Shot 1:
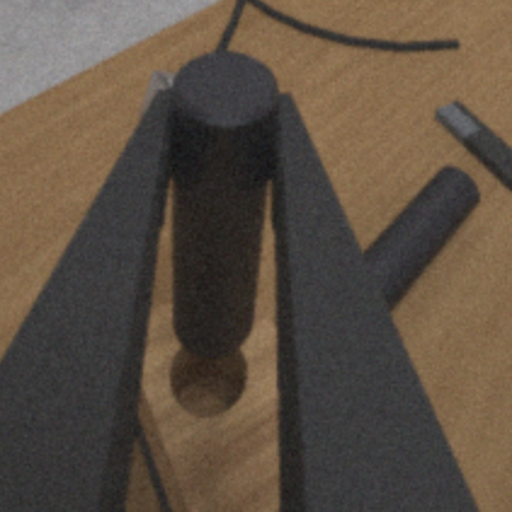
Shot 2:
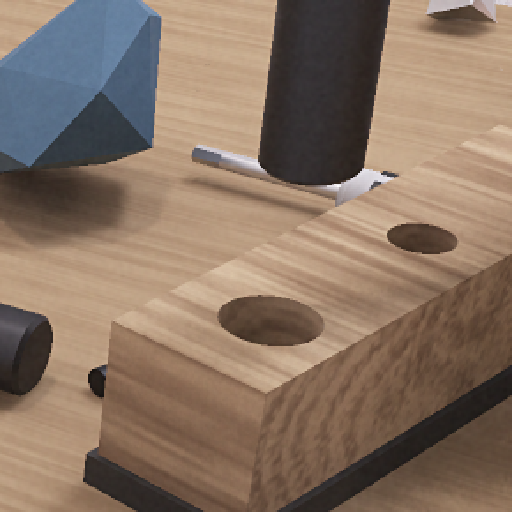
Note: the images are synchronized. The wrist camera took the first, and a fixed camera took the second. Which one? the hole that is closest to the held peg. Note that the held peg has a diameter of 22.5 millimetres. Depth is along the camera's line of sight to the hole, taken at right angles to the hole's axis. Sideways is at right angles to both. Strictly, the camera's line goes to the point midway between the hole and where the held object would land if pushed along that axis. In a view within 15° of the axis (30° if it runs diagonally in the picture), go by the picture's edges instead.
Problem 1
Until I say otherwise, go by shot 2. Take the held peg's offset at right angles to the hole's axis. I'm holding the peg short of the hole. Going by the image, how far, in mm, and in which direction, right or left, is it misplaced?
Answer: 2.9 mm, right

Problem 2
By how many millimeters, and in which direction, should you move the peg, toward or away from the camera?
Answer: 3.2 mm toward the camera

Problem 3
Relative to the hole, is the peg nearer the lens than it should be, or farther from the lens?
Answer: Farther
